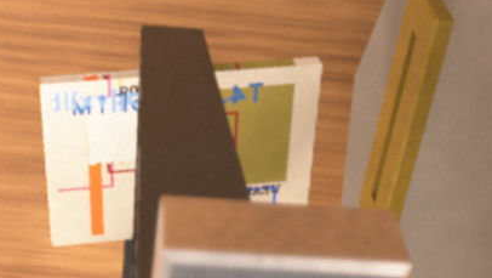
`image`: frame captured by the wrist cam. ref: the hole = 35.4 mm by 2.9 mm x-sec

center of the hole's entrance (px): (392, 120)
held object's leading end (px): (312, 144)
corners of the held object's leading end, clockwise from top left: (318, 56), (322, 64), (306, 223), (302, 215)
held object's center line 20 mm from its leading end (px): (204, 152)
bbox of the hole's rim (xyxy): [371, 29, 416, 203]
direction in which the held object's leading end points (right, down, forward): [0.99, -0.08, 0.09]
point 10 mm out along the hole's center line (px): (337, 117)
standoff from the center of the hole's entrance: 13.7 mm
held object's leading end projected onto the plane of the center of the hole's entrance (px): (386, 148)

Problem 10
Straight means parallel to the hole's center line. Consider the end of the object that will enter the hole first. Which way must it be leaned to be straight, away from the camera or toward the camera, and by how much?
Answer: Toward the camera, 4°

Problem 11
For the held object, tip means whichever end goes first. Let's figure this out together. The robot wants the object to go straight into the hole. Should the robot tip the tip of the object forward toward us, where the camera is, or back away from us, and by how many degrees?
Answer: Forward toward us, 4 degrees.

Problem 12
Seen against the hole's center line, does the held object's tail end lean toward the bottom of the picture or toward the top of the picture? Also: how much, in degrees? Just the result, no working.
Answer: down, 8°

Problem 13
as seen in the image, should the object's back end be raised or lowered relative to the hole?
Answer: it should be raised.

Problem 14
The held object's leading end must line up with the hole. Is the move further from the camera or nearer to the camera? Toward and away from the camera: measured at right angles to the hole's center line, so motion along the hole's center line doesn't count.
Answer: nearer

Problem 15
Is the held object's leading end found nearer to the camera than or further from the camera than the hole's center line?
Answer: further

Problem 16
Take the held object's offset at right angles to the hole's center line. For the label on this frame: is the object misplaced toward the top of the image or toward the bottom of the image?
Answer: Bottom

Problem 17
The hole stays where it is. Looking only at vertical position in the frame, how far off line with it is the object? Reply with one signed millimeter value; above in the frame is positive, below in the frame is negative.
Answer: -5.1 mm
